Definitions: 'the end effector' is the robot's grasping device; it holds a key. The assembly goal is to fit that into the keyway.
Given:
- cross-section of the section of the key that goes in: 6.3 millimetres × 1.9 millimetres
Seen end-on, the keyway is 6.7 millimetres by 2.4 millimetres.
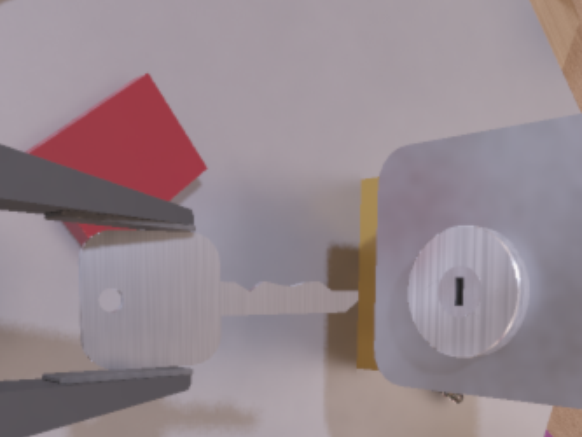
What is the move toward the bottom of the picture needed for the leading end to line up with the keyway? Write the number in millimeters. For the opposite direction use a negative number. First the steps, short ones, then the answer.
Leading end at (355, 296), keyway at (459, 291)
Gap along the axis ≈ 35.3 mm
Pushed straight in, it lands at (453, 299)
Its miss has a component of 8.2 px toward the bottom of the picture
Scale that way ≈ 4.18 px/mm
Offset = 8.2 / 4.18 = 2.0 mm
So: -2.0

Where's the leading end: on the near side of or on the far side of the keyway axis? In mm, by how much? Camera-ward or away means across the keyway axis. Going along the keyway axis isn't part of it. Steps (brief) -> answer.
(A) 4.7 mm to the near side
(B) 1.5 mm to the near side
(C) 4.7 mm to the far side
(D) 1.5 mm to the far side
Leading end at (355, 296), keyway at (459, 291)
Gap along the axis ≈ 35.3 mm
Pushed straight in, it lands at (453, 299)
Its miss has a component of 5.3 px to the far side
Scale that way ≈ 3.52 px/mm
Offset = 5.3 / 3.52 = 1.5 mm
So: D

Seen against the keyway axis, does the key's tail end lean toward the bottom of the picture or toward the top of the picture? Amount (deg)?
Down, 3 deg

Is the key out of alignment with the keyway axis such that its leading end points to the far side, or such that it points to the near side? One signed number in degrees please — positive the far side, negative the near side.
-18

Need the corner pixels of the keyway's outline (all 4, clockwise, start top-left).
(455, 277), (464, 277), (463, 305), (454, 305)

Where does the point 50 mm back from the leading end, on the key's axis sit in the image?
(92, 300)

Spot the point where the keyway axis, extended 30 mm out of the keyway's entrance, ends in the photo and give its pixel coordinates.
(378, 287)

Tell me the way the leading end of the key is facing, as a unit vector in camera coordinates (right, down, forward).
[0.87, -0.03, 0.49]

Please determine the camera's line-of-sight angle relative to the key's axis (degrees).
60 deg
